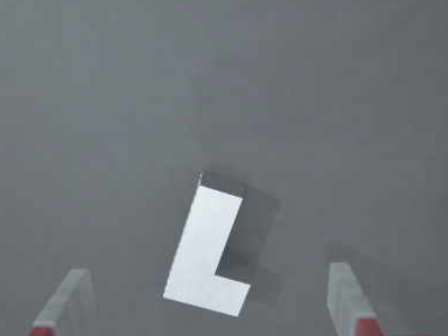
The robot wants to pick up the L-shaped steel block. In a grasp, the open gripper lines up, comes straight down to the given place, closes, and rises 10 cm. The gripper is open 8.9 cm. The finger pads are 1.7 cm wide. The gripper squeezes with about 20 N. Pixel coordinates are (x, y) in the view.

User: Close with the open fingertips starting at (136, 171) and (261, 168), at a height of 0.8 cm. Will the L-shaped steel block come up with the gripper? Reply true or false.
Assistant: false
